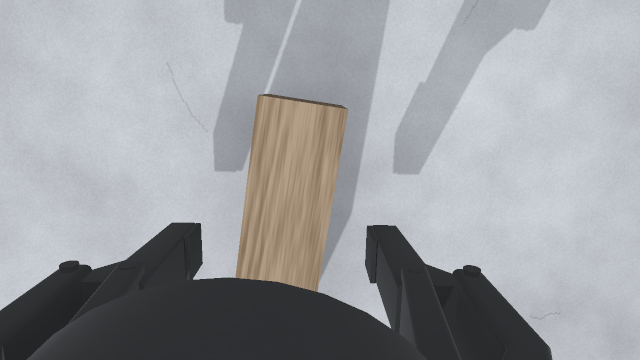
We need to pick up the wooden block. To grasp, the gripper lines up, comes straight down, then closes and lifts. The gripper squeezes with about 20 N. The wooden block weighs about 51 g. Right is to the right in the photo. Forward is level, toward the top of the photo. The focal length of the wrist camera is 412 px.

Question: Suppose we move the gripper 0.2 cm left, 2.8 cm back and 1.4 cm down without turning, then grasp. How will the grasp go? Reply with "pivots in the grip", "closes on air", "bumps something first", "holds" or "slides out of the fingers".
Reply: holds

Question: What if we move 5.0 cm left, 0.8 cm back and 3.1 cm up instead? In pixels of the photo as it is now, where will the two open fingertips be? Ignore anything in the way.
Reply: (8, 308) and (212, 310)

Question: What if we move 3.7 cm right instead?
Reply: (301, 242) and (463, 244)

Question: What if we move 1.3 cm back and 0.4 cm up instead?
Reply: (201, 280) and (366, 282)

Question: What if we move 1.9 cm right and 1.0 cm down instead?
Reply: (257, 233) and (410, 235)
